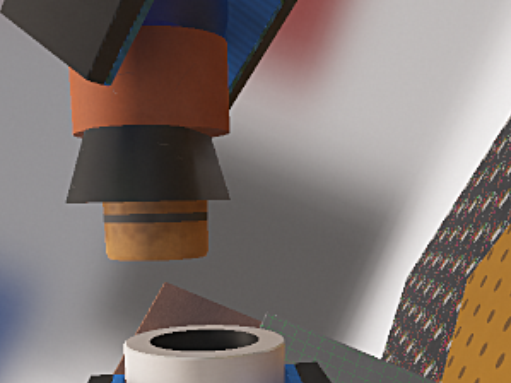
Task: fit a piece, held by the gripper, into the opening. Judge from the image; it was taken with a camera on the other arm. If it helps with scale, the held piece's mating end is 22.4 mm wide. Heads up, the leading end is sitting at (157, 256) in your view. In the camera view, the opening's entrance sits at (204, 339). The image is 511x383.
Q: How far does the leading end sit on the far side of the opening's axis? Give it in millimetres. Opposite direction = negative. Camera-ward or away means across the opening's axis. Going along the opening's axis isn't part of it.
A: -2
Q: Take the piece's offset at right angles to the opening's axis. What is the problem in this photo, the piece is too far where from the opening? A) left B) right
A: A
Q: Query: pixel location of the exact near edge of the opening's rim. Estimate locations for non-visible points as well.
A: (206, 351)
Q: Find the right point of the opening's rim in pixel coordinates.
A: (258, 337)
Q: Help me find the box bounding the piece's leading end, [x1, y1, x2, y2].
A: [109, 252, 205, 260]
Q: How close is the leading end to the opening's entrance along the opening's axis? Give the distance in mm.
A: 19 mm
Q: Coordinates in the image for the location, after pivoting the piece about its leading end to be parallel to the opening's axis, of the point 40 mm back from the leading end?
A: (148, 53)
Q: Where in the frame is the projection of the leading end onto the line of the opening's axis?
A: (202, 254)
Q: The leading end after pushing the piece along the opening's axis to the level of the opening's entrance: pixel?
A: (162, 342)
